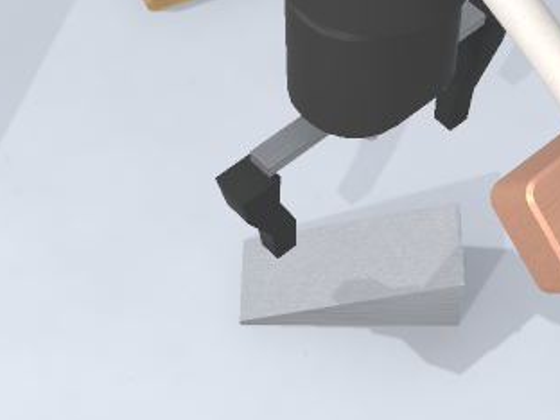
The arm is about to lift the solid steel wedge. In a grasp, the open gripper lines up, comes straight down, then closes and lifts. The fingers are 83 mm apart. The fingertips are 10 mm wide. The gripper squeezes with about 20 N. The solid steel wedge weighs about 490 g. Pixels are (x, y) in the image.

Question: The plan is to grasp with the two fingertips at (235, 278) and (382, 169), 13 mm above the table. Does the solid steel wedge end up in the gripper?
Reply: No.
